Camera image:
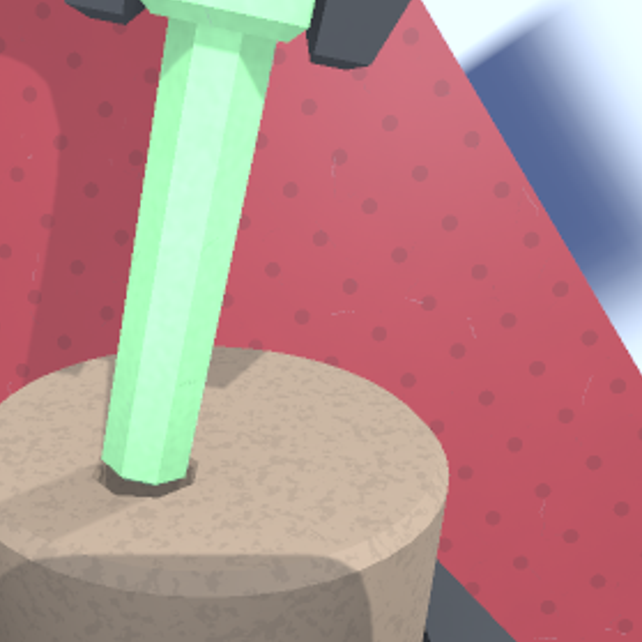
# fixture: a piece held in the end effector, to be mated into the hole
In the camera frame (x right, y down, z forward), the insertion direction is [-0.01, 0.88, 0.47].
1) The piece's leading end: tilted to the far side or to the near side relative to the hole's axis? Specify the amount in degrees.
Far side, 1°

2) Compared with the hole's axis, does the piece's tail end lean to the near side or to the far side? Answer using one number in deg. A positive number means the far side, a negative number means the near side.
-1

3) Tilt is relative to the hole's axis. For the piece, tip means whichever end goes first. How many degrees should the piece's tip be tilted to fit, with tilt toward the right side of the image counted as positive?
10°

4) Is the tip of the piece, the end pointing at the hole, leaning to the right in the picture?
No
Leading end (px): (145, 463)
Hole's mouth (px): (145, 469)
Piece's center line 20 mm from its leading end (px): (191, 212)

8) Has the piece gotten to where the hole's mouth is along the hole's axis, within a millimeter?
Yes
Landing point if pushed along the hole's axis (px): (145, 470)
